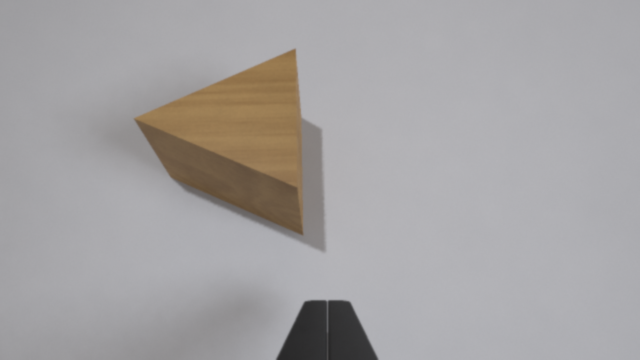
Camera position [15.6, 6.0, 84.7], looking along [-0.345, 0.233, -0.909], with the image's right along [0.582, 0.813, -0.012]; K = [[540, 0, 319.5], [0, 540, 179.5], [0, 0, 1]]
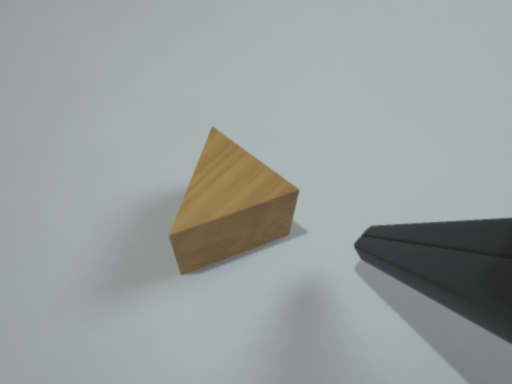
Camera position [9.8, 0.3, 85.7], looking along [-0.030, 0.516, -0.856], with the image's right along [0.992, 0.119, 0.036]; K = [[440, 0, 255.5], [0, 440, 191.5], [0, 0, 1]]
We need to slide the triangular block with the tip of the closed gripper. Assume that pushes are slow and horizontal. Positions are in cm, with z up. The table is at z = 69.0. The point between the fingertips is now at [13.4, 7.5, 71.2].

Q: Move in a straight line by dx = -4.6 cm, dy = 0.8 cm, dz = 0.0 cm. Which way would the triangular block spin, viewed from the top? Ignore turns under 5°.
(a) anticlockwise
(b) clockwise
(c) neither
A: a

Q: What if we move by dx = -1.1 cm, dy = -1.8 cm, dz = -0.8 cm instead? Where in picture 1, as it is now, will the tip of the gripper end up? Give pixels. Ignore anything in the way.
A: [249, 322]
